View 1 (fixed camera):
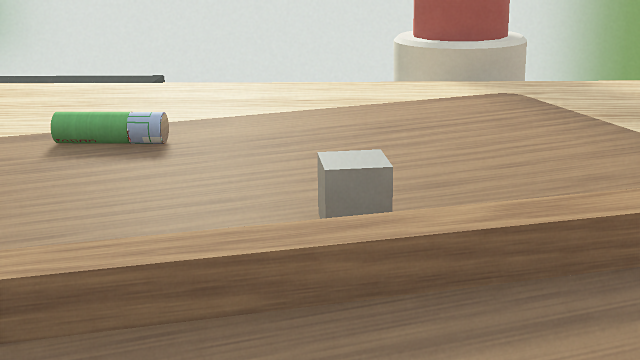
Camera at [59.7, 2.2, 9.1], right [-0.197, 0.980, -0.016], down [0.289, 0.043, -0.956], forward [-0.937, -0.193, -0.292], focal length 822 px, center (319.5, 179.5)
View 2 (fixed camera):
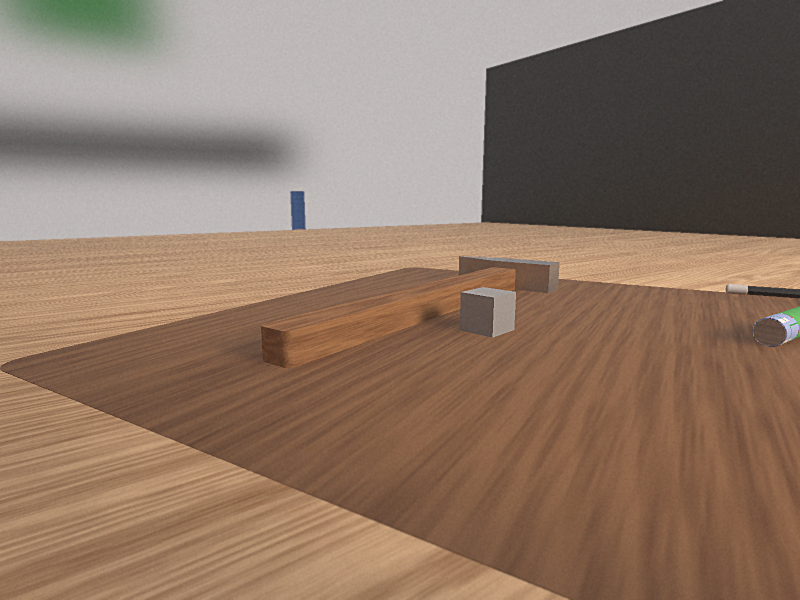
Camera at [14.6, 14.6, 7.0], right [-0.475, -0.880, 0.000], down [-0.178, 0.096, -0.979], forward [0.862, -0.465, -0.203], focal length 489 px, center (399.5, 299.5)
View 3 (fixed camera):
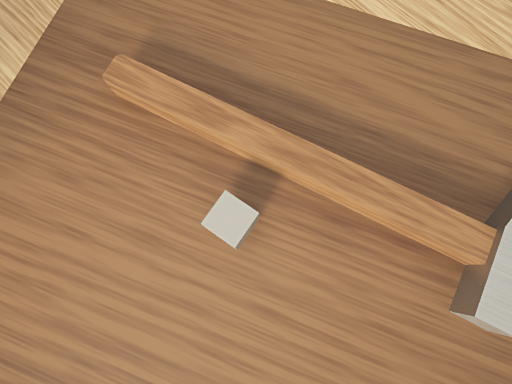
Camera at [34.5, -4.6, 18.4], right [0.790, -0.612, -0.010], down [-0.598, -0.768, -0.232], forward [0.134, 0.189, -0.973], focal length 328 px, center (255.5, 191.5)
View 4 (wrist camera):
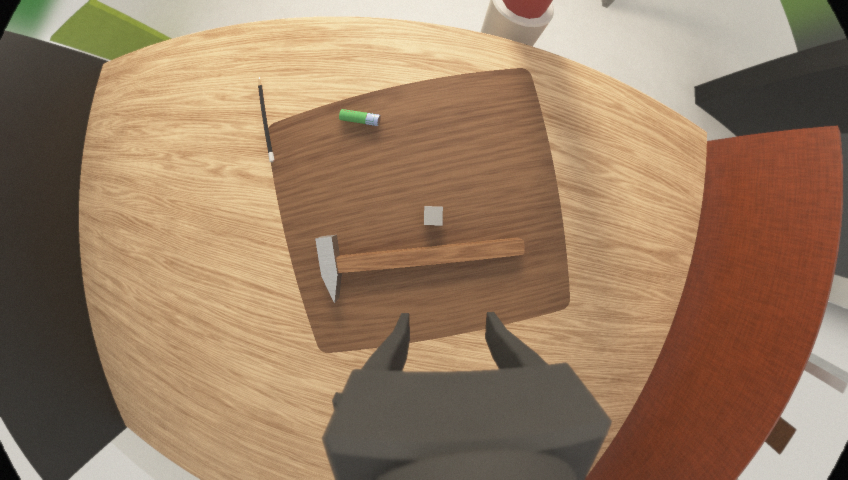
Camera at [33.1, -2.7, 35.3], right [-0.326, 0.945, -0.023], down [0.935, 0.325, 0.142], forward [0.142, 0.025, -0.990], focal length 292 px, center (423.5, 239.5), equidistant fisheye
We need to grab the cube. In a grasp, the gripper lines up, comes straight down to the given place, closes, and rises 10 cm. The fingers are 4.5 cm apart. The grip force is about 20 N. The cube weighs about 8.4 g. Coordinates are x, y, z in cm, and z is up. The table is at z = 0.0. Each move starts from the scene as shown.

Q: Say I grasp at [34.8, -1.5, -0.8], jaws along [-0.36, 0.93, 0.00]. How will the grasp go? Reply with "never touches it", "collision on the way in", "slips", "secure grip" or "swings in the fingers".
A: collision on the way in

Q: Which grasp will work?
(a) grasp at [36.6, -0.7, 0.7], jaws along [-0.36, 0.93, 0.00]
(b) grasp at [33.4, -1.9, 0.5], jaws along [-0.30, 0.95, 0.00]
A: (b)

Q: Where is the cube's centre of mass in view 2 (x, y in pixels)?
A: [487, 311]

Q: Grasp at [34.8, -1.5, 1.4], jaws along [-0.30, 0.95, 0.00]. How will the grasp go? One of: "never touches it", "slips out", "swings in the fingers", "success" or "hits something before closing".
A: success

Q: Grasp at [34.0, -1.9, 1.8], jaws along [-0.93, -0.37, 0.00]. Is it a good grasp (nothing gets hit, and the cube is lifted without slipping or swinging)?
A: Yes.

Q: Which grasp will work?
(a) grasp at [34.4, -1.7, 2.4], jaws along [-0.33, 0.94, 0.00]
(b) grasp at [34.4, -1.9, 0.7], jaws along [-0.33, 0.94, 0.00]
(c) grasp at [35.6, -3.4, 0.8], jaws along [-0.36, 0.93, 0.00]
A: (b)

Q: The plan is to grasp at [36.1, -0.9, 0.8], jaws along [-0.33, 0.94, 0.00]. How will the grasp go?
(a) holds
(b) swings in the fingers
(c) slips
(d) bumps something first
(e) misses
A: a

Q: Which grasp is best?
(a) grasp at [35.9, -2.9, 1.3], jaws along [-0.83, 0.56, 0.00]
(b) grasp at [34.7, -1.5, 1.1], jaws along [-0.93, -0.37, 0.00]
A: (b)
